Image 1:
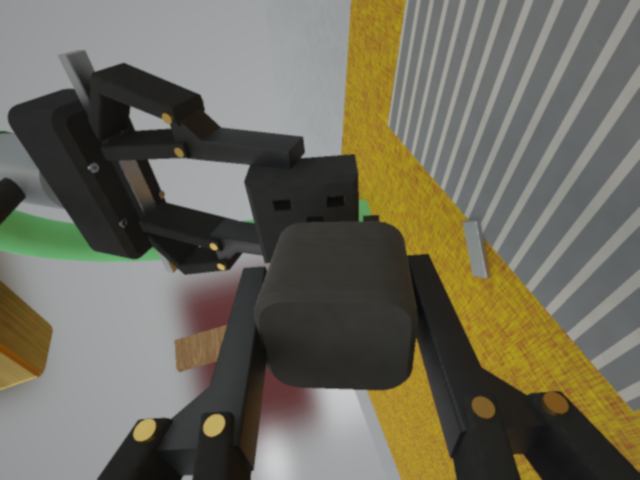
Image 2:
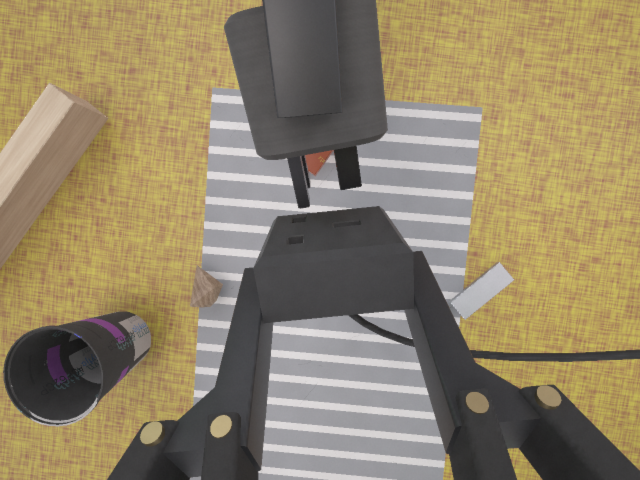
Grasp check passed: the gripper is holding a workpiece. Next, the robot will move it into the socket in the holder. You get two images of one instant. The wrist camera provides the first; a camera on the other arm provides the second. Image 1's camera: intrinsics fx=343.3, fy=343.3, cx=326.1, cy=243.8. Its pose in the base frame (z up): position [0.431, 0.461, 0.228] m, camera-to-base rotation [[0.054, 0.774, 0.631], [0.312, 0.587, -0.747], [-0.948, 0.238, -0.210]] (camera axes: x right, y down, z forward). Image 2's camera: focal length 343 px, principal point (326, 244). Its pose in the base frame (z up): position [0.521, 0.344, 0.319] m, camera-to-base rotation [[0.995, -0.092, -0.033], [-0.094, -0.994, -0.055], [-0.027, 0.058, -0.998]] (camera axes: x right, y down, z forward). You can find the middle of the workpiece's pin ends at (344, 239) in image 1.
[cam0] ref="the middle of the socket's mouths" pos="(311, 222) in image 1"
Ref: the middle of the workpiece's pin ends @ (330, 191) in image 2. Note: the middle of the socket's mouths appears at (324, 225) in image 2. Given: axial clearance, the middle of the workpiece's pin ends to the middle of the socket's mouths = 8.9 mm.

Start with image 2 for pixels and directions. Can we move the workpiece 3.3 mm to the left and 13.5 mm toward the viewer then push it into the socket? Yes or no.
No. Tilt the workpiece's back end 4 degrees to the right and 5 degrees away from the viewer, pivoting on its tip. Then make that move, and slide it straight in.
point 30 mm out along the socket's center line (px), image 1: (309, 270)
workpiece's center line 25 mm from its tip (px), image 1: (341, 278)
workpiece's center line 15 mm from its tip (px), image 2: (323, 150)
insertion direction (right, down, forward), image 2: [0.10, 0.93, 0.35]
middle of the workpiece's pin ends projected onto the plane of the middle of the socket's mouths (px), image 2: (332, 214)
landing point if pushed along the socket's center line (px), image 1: (343, 226)
